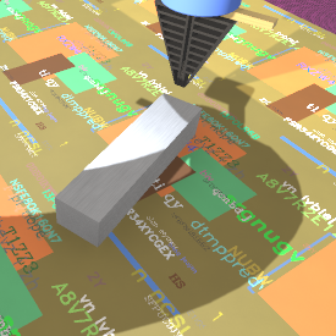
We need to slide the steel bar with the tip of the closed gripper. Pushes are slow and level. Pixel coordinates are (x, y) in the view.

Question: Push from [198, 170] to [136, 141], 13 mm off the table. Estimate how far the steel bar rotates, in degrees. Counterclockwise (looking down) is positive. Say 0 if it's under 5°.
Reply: 29
